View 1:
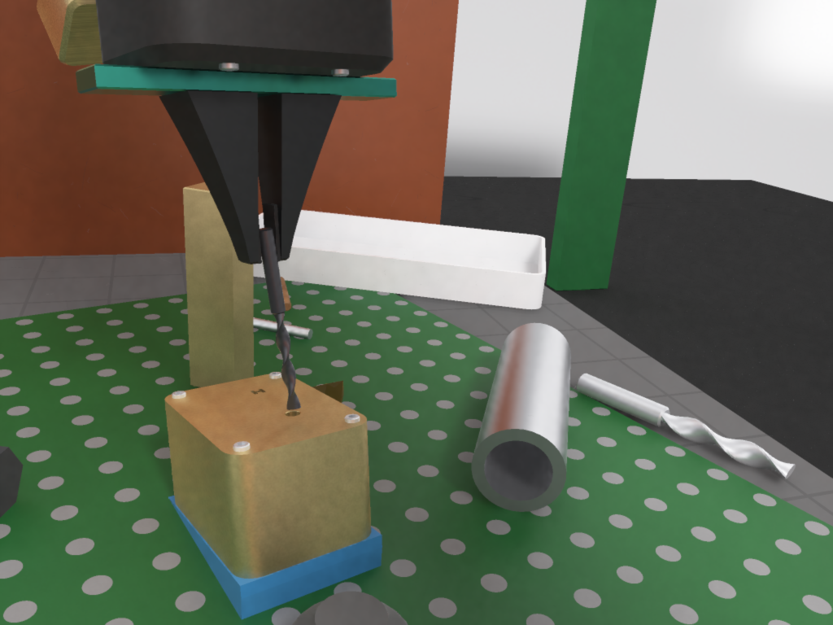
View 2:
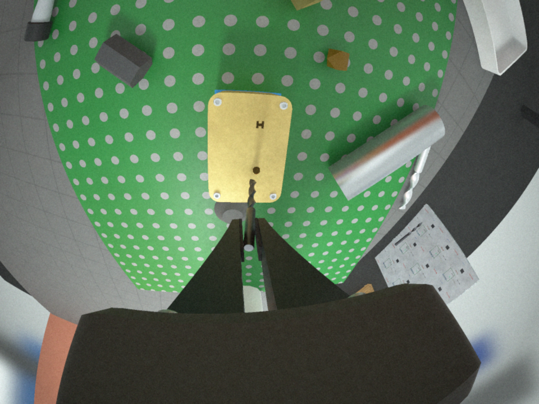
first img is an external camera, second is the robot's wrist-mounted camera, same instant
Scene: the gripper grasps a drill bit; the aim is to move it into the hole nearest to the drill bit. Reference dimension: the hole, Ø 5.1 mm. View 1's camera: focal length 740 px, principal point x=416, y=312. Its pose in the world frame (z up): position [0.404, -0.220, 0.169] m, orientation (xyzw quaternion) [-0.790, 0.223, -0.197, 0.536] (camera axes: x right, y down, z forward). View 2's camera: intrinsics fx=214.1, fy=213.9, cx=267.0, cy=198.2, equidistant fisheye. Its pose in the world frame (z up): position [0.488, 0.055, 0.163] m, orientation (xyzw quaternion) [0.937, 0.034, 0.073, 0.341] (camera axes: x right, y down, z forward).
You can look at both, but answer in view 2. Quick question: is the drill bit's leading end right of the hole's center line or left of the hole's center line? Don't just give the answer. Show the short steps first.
Leading end at x=253, y=181, hole at x=256, y=170
Gap along the axis ≈ 3.9 mm
Pushed straight in, it lands at x=252, y=178
Its miss has a component of 5.2 px left
Scale that way ≈ 1.56 px/mm
Offset = 5.2 / 1.56 = 3.3 mm
So: left
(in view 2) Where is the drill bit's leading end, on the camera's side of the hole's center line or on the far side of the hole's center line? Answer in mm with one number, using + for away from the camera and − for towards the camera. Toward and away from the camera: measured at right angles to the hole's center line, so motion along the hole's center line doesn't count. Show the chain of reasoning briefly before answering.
View 2: leading end at x=253, y=181, hole at x=256, y=170
View 1: leading end at x=293, y=408, hole at x=292, y=413
Let g be the gap along the axis, d the offset away from view 2's camera, and s the offset to the right in view 2
s ≈ -3.3 mm
In view 2 it looks 6.1 mm out along the axis: 0.4 g + 0.92 d + 0.03 s = 6.1
In view 1 it looks 1.6 mm out along the axis: 0.94 g - 0.27 d + 0.21 s = 1.6
Solving: g = 3.9 mm, d = 5.0 mm
So: +5.0
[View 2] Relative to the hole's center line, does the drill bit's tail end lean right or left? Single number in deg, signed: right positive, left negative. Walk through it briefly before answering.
Leading end at x=253, y=181
50 mm back along its center line: x=249, y=232
If it were straight, that would be at x=261, y=231
The difference has a component of 12.0 px left
At about 2.3 px/mm, that's 12.0 / 2.3 = 5.2 mm
Its tail end leans asin(5.2 / 50) = 6° that way, so its leading end points right
So: -6
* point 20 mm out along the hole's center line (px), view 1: x=289, y=356
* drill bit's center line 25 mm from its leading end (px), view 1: x=282, y=336
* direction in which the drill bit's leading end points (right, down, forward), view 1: [0.10, 0.95, 0.28]
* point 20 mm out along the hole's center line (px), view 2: x=259, y=184
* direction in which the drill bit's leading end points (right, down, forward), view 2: [-0.03, -0.51, 0.86]
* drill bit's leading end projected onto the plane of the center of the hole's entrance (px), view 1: x=294, y=419
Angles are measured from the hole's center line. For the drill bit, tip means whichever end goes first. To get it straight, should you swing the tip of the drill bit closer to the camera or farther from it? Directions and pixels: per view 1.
closer
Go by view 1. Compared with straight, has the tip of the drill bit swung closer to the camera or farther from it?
farther
